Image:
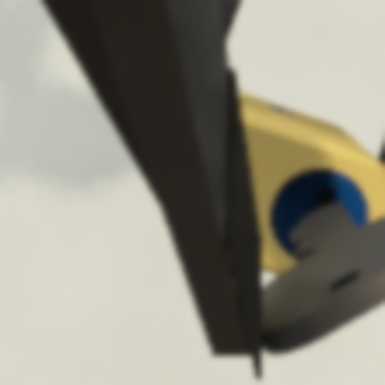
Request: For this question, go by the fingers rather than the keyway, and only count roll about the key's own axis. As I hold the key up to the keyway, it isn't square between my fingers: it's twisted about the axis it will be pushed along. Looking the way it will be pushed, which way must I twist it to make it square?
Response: Clockwise

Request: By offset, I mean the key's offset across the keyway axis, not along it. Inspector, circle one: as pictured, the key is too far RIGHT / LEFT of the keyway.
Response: Left

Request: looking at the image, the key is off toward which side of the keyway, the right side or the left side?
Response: the left side

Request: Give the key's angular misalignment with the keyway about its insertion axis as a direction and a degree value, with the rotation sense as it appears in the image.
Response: clockwise 40.3 deg

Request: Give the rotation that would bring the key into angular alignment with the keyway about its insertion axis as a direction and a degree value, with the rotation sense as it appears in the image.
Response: anticlockwise 40.3 deg
